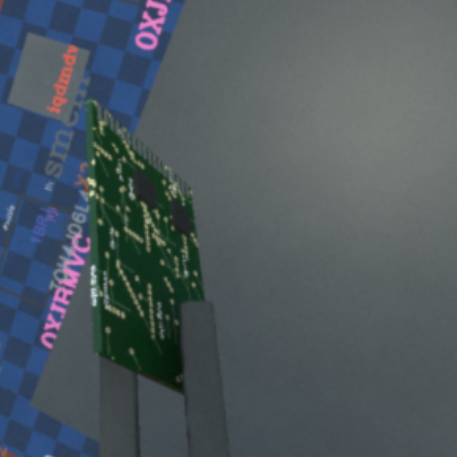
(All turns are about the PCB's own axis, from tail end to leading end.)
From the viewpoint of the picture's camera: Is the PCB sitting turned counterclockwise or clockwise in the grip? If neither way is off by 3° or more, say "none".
Counterclockwise

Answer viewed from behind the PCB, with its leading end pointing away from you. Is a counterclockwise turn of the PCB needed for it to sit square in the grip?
No

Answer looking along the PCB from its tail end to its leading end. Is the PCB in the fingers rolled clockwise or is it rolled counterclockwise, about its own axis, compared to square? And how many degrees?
Counterclockwise, 31°
